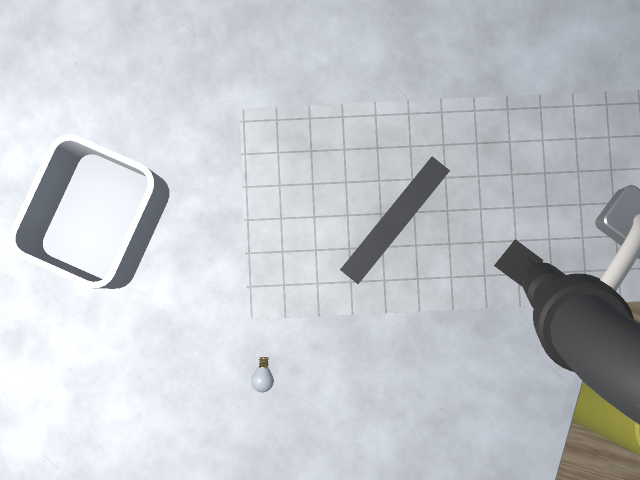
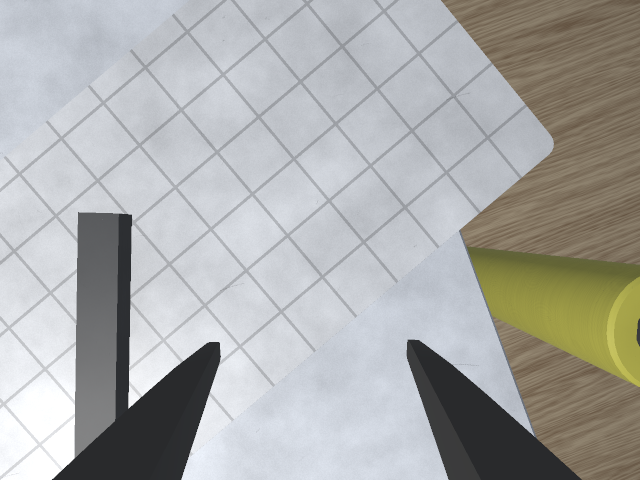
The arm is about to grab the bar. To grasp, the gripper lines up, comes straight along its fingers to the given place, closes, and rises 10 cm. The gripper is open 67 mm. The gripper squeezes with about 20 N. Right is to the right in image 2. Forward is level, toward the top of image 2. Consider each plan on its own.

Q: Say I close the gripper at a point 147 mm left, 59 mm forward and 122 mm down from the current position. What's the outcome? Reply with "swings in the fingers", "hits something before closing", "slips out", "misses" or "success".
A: misses

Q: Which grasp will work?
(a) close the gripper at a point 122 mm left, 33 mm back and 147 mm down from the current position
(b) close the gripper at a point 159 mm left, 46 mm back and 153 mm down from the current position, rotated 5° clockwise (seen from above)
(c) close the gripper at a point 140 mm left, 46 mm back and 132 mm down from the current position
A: (b)
